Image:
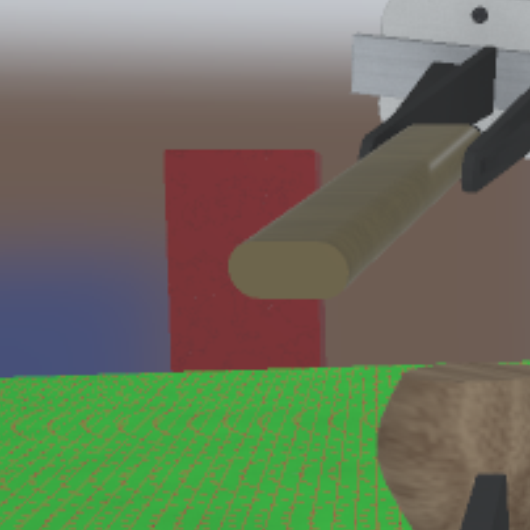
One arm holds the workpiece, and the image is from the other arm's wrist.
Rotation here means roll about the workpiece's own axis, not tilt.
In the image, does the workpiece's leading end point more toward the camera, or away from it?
Toward
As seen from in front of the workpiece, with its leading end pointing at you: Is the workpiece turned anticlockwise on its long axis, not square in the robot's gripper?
Yes
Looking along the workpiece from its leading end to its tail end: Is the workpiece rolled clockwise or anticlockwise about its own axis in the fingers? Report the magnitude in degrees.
Anticlockwise, 7°
